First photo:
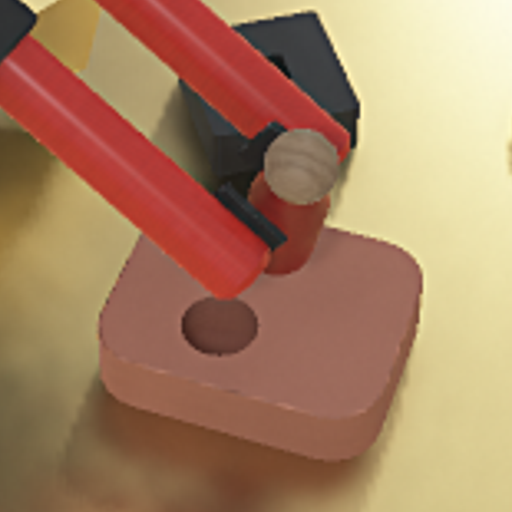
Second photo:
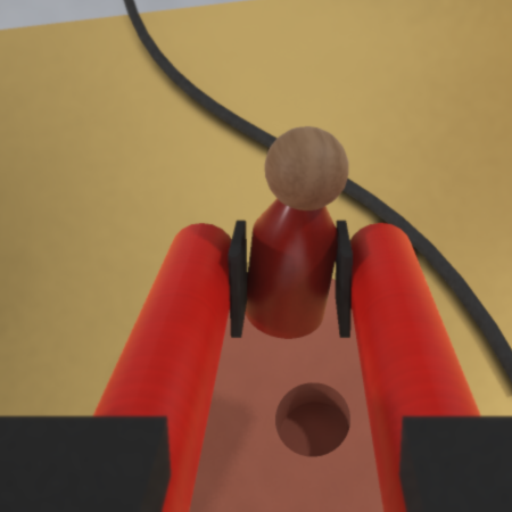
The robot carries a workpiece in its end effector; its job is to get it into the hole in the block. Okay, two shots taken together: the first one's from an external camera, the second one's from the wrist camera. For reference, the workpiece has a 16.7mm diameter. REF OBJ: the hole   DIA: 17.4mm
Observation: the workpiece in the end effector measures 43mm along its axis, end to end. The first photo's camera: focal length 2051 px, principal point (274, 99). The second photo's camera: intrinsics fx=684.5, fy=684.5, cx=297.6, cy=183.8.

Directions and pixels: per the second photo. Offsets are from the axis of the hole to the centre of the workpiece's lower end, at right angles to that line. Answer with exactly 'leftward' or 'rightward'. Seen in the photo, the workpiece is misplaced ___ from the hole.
leftward
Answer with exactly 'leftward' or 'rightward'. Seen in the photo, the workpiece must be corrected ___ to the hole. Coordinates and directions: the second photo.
rightward
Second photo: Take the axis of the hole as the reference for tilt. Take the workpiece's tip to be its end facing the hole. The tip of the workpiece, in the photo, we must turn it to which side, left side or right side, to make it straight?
right
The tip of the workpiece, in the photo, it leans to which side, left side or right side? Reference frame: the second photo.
left
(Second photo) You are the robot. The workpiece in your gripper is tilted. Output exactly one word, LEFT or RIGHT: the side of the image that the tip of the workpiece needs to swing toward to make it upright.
RIGHT
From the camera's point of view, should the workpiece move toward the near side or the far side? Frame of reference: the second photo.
Toward the near side.
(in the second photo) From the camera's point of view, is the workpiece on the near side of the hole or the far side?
The far side.
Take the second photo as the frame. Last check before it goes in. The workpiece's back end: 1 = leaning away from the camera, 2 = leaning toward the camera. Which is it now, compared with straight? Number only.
1
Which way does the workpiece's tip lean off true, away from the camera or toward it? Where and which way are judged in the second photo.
Toward
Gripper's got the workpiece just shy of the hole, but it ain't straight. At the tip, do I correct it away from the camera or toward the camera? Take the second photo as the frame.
Away
